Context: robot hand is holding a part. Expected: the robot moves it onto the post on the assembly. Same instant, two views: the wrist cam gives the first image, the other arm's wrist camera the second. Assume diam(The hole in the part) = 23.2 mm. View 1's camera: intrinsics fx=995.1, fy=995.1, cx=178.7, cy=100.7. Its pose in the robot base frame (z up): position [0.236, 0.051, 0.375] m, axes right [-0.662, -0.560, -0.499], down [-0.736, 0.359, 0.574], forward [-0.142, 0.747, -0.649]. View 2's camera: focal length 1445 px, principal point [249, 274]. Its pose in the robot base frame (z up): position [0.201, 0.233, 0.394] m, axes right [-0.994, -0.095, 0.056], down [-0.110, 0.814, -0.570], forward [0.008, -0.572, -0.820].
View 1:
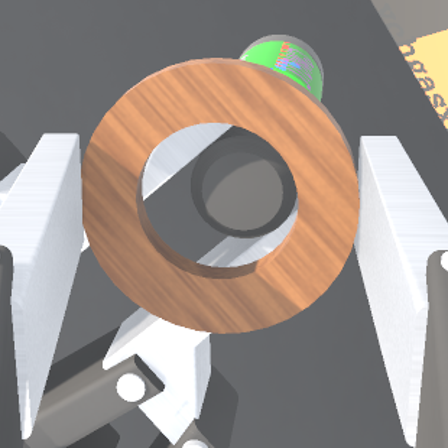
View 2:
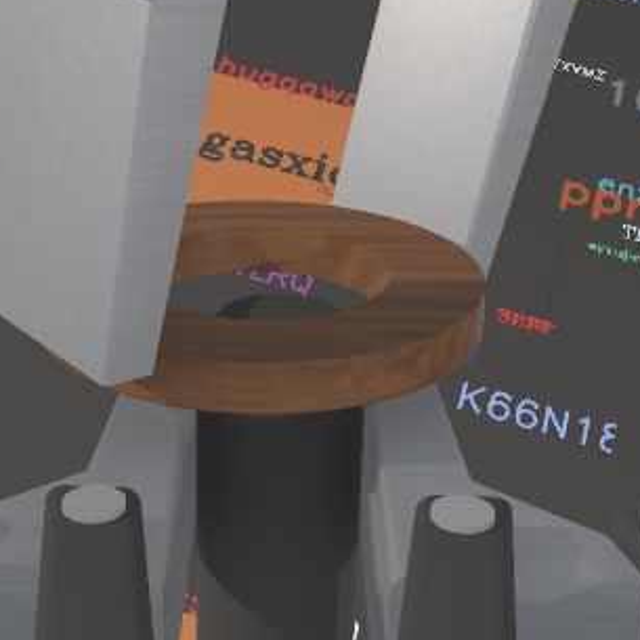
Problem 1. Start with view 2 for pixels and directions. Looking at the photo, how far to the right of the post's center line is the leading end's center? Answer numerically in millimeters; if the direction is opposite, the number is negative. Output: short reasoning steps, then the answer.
Leading end at [258, 316], post at [282, 317]
Gap along the axis ≈ 1.0 mm
Pushed straight on, it lands at [258, 326]
Its miss has a component of 23.5 px to the left
Scale that way ≈ 10.91 px/mm
Offset = 23.5 / 10.91 = 2.2 mm
Answer: -2.2
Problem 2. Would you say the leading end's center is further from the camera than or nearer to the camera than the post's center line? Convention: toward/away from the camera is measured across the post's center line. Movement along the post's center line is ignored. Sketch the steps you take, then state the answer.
View 2: leading end at [258, 316], post at [282, 317]
View 1: leading end at [219, 192], post at [242, 191]
Let g be the gap along the axis, d the offset away from view 2's camera, and s the offset to the right in view 2
s ≈ -2.2 mm
In view 2 it looks 0.0 mm out along the axis: 0.92 g + 0.39 d = 0.0
In view 1 it looks 1.1 mm out along the axis: 0.31 g - 0.81 d + 0.49 s = 1.1
Solving: g = 1.0 mm, d = -2.3 mm
Answer: Nearer
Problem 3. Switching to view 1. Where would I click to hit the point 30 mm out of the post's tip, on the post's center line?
[217, 268]
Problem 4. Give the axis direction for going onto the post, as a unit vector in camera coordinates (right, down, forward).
[0.16, -0.21, 0.96]
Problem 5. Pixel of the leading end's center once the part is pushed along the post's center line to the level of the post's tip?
[220, 190]
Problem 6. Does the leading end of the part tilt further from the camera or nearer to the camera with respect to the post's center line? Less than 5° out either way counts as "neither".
neither
